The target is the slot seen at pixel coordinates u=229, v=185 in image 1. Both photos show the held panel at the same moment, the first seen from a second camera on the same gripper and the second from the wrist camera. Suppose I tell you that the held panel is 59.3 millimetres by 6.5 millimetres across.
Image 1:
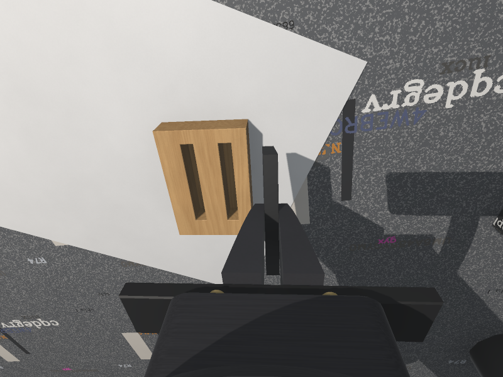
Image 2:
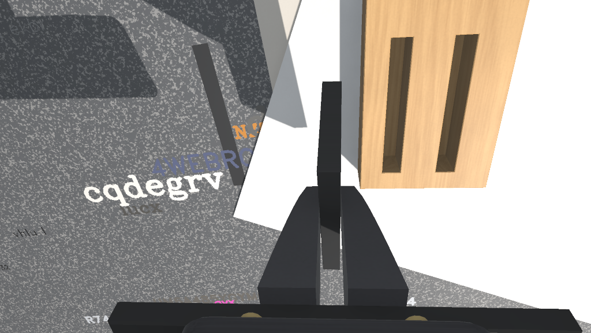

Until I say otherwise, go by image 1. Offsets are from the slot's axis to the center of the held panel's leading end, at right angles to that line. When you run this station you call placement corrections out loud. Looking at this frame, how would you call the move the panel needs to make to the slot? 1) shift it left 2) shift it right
1
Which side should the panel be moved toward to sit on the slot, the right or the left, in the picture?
left
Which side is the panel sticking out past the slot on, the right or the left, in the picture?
right
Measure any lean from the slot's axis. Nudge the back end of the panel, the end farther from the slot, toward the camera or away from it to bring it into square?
Away from it
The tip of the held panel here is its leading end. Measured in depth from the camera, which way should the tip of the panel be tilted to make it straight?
Toward the camera
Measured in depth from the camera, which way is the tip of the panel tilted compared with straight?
Away from the camera
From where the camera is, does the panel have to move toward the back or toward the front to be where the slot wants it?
back
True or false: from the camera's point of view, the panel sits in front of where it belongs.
True
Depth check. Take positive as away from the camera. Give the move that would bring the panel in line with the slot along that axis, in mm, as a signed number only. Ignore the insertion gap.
+8.2
